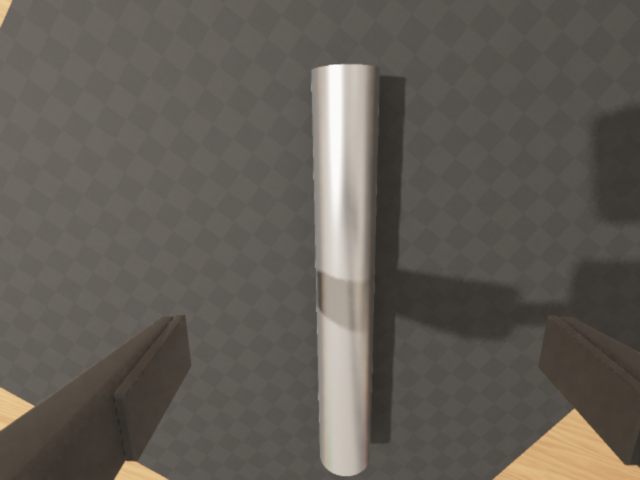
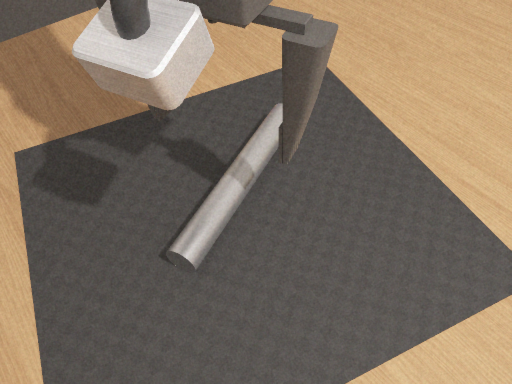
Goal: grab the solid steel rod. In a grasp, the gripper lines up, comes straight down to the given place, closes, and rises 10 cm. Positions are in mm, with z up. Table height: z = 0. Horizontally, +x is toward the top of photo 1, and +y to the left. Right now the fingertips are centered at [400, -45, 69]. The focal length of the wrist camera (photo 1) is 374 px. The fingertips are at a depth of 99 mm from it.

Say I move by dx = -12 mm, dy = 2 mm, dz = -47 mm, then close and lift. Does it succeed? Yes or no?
No

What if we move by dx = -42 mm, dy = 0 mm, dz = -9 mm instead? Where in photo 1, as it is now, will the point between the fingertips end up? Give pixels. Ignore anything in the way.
[356, 441]

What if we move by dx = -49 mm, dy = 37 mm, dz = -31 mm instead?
[254, 408]

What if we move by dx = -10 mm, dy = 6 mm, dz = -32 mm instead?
[338, 317]

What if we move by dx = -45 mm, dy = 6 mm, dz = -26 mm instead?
[336, 409]
